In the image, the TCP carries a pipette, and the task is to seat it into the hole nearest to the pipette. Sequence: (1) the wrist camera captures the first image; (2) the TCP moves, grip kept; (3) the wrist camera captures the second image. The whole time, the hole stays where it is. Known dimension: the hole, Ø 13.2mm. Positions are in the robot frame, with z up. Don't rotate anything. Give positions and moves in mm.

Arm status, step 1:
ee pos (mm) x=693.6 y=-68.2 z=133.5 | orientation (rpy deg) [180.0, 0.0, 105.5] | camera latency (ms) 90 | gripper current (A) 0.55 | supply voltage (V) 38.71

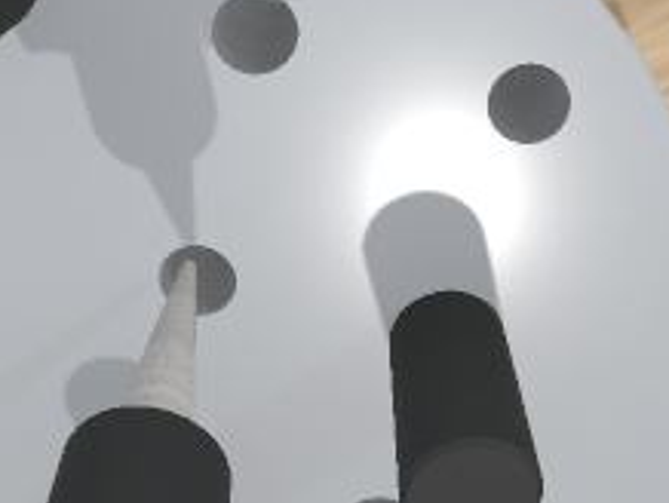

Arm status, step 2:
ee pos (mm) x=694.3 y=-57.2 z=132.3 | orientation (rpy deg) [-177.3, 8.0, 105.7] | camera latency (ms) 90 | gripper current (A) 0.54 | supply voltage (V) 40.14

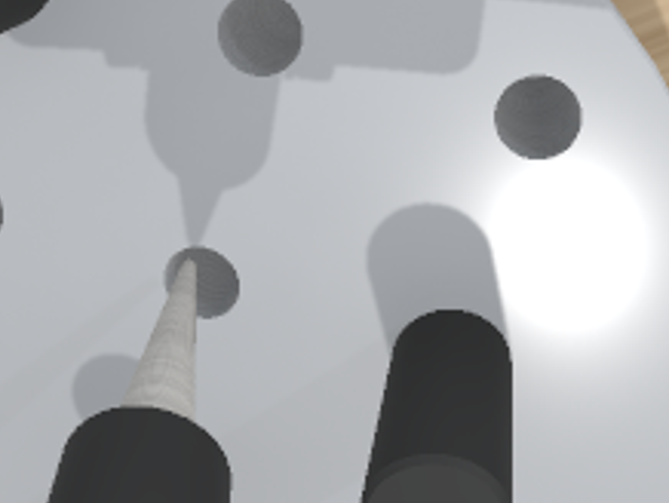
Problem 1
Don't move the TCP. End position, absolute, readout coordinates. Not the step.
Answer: x=694.3 y=-57.2 z=132.3
